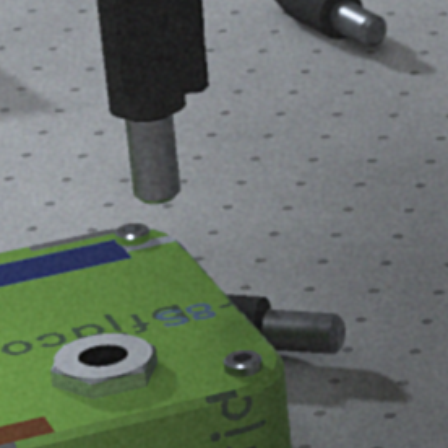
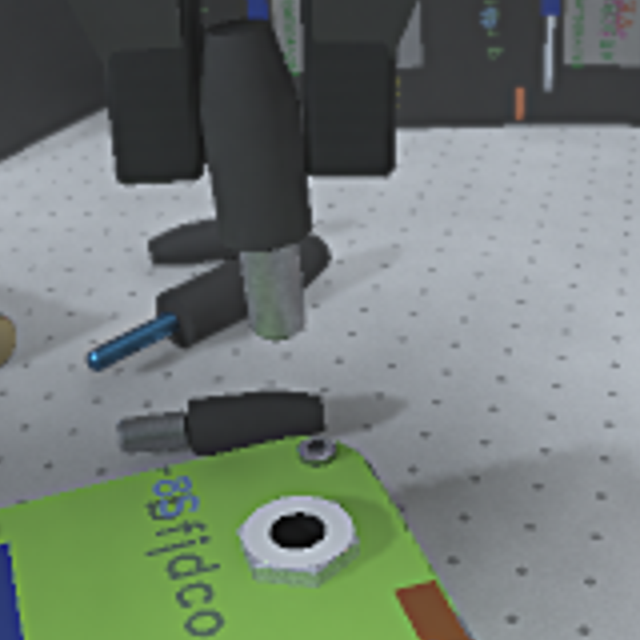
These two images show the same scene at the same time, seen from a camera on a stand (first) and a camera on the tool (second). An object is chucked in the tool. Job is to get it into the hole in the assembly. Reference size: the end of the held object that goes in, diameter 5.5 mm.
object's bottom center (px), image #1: [157, 198]
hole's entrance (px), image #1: [103, 355]
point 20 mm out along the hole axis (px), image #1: [84, 198]
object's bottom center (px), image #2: [279, 331]
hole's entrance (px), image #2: [297, 531]
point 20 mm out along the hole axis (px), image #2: [283, 365]
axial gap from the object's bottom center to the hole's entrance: 18.9 mm
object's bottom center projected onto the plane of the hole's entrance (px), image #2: [292, 482]
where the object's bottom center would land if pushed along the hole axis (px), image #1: [173, 346]
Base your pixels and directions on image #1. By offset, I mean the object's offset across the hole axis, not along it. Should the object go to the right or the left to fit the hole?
It should go to the left.
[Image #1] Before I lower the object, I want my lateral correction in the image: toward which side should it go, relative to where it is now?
The left.
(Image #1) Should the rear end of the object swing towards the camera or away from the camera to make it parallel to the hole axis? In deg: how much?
towards, 2°
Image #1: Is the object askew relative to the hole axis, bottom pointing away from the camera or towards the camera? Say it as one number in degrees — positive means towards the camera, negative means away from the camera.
2
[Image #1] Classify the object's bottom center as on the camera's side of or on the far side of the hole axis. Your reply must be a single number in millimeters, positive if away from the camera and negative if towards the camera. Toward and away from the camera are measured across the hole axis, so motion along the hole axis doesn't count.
0.3
